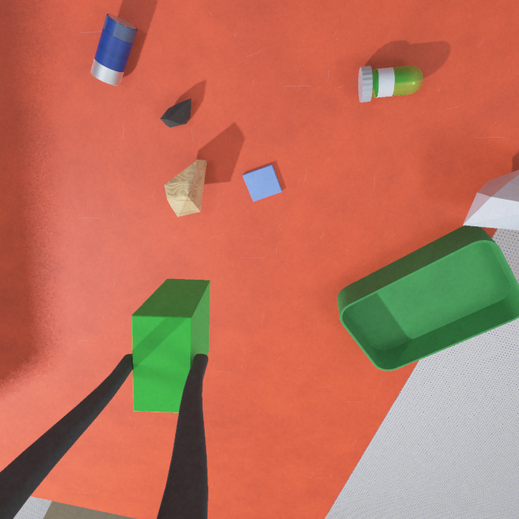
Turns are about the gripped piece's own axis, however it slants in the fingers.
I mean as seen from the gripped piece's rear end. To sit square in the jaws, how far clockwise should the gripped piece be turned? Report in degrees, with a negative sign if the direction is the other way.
-2.2
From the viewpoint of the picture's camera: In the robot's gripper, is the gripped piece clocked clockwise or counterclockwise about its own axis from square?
Clockwise
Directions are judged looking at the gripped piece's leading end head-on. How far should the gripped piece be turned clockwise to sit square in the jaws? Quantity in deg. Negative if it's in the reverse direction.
2.2
